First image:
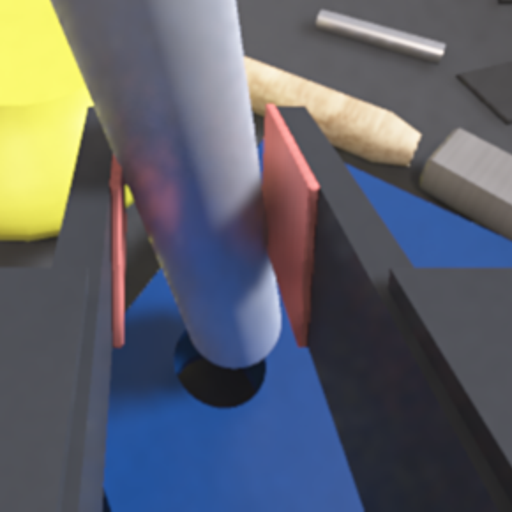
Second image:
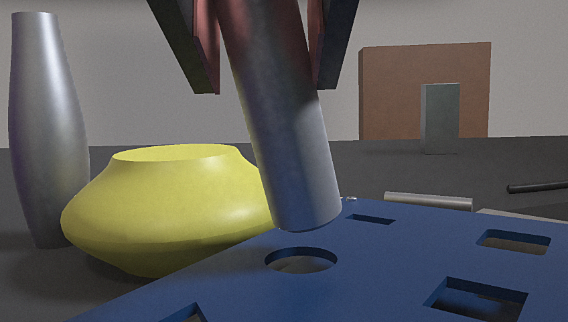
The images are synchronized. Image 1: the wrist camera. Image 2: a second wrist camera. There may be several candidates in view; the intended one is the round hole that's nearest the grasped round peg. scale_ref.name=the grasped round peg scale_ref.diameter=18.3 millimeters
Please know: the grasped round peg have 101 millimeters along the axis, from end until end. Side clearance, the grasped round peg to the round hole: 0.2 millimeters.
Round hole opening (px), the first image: [219, 360]
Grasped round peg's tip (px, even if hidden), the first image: [234, 320]
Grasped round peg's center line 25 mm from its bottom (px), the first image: [218, 265]
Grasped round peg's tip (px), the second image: [308, 217]
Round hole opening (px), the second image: [300, 259]
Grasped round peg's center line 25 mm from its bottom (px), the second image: [285, 125]
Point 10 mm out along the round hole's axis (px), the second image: [299, 221]
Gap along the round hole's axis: 10.1 mm
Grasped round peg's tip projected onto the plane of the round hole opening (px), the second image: [309, 254]
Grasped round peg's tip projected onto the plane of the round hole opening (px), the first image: [229, 346]

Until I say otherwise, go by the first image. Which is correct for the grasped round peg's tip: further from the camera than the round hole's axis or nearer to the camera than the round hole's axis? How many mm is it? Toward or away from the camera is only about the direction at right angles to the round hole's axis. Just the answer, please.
3.3 mm further

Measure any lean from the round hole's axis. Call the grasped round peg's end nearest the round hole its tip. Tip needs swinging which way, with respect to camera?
Toward the camera.

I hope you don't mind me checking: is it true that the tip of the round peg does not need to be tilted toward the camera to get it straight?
No

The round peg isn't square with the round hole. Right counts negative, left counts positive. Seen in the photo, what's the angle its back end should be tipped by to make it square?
-9°

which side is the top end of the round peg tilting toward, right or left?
left

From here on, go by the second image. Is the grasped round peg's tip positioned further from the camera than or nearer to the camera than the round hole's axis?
Further

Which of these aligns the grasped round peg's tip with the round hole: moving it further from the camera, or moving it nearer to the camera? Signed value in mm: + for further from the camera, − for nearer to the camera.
-2.9
